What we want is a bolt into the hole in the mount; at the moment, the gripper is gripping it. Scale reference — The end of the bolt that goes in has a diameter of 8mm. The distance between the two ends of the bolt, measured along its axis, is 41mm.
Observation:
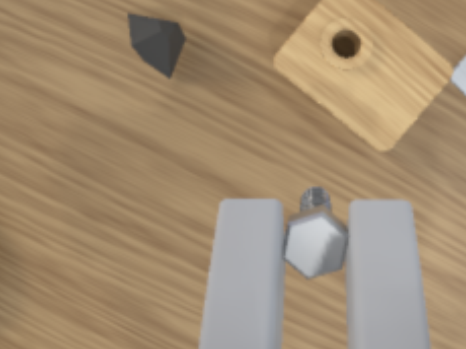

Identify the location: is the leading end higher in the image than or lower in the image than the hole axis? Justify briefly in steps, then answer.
Leading end at [315, 200], hole at [346, 43]
Gap along the axis ≈ 23.0 mm
Pushed straight in, it lands at [314, 183]
Its miss has a component of 141.0 px down in the image
Scale that way ≈ 3.25 px/mm
Offset = 141.0 / 3.25 = 43.4 mm
Answer: lower

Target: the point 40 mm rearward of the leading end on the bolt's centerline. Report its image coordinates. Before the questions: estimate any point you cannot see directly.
[315, 246]

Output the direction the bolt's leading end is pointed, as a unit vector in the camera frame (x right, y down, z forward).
[0.00, -0.34, 0.94]

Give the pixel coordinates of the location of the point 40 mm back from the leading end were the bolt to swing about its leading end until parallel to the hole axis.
[317, 246]
